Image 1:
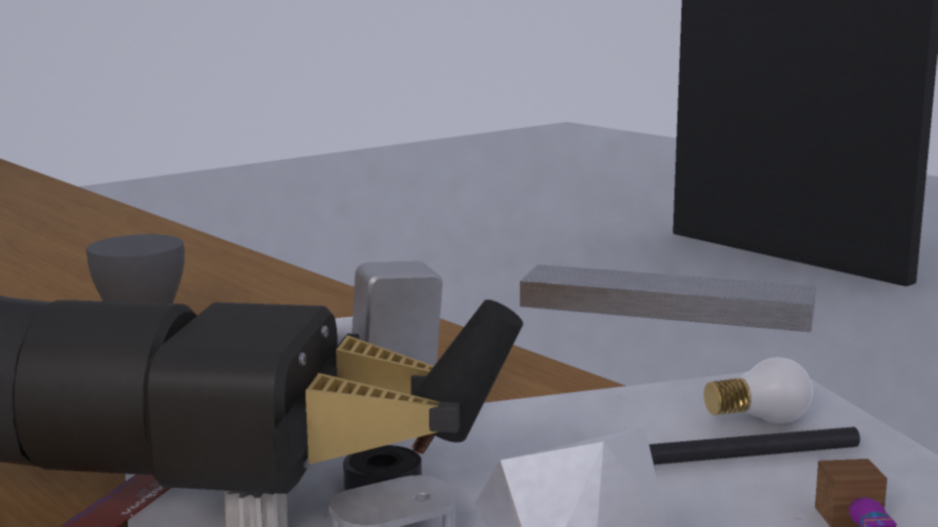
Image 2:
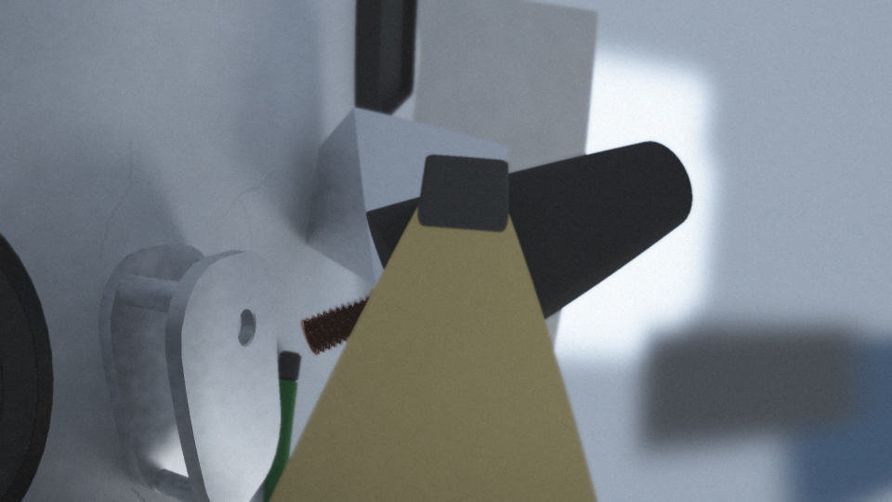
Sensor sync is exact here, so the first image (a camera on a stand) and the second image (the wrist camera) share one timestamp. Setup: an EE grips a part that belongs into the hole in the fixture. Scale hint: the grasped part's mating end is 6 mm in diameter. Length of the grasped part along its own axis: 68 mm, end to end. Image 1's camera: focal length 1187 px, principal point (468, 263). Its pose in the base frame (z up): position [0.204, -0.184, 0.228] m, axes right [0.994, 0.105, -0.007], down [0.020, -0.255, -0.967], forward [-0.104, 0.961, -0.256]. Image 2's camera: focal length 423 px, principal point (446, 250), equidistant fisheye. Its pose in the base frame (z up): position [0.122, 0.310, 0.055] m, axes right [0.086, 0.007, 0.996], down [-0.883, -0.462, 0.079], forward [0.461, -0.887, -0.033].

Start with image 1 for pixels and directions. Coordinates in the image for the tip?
(417, 449)

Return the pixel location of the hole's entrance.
(421, 496)

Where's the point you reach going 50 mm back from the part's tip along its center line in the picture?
(480, 349)

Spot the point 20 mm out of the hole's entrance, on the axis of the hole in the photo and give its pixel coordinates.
(420, 450)

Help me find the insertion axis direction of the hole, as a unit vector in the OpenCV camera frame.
[0.01, 0.97, 0.26]

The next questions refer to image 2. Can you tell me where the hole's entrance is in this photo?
(247, 327)

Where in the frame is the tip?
(308, 337)

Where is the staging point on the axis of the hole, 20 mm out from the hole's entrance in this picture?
(351, 341)

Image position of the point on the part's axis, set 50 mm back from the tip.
(589, 216)

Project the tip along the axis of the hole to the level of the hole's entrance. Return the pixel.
(218, 323)

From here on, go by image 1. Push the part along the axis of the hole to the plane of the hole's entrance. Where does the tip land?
(418, 485)

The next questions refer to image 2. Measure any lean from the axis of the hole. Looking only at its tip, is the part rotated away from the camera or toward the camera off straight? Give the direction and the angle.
Toward the camera, 8°

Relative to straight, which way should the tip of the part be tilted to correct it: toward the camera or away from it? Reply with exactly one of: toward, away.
away

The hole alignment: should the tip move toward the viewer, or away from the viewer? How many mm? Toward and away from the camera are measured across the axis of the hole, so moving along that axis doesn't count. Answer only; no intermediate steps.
away, 10.1 mm

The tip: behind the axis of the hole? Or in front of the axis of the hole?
in front

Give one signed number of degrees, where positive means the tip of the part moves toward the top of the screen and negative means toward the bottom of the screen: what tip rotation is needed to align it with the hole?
29

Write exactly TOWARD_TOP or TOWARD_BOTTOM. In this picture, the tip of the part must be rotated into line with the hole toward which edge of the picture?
TOWARD_TOP

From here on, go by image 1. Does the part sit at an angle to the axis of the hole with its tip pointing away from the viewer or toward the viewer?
away

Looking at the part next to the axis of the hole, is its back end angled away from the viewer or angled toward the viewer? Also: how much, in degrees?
toward, 6°

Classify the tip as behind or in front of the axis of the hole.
behind

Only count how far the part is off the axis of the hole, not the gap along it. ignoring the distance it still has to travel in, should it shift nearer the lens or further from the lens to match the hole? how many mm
nearer the lens, 10.0 mm
